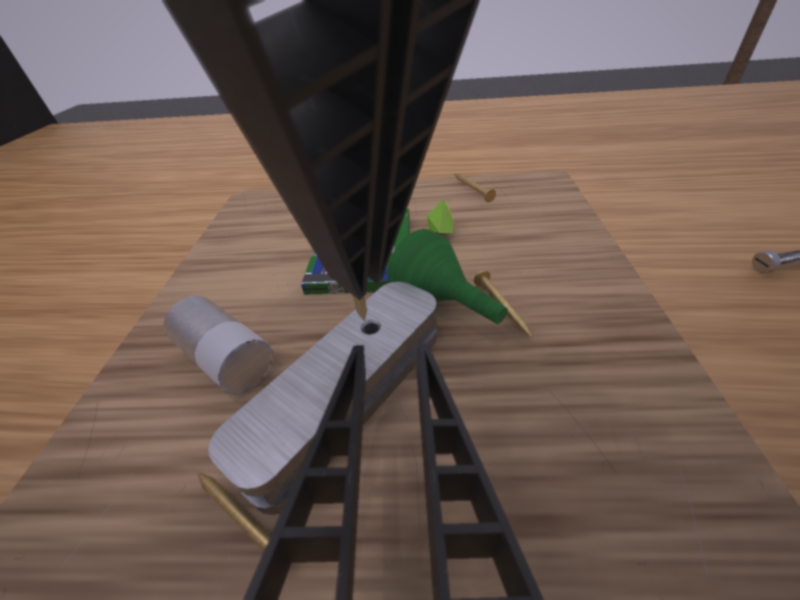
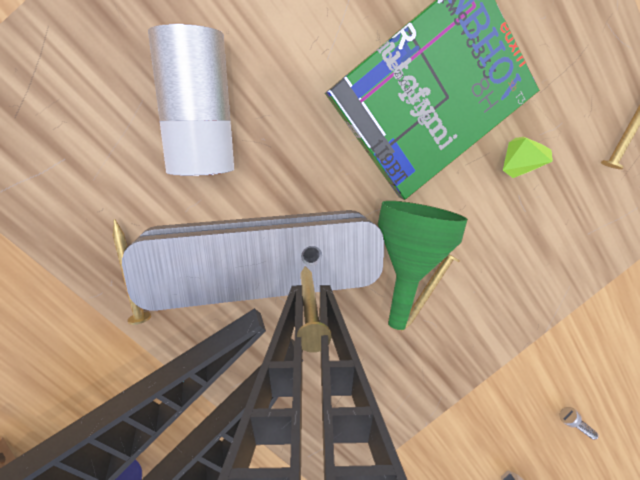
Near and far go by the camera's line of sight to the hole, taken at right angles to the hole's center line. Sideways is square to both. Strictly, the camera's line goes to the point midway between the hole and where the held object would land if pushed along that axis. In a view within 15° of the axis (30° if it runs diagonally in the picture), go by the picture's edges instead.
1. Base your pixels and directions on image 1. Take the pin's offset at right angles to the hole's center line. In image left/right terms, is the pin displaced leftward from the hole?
Yes
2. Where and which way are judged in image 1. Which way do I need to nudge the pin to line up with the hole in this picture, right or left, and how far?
Right, 2.1 mm
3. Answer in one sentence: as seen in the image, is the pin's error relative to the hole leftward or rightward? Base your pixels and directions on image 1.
Its error is leftward.
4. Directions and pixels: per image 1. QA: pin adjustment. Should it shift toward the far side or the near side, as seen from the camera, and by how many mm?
Far side, 3.6 mm
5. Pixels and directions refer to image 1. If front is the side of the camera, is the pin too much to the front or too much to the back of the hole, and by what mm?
Too much to the front, 3.6 mm.
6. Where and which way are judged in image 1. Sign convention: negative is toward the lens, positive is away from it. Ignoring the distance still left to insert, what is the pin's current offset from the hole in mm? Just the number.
-3.6
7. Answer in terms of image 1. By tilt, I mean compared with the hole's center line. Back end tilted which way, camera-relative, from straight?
Toward the camera.
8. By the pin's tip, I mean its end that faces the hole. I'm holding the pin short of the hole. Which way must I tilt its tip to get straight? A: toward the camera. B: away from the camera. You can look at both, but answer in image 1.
A
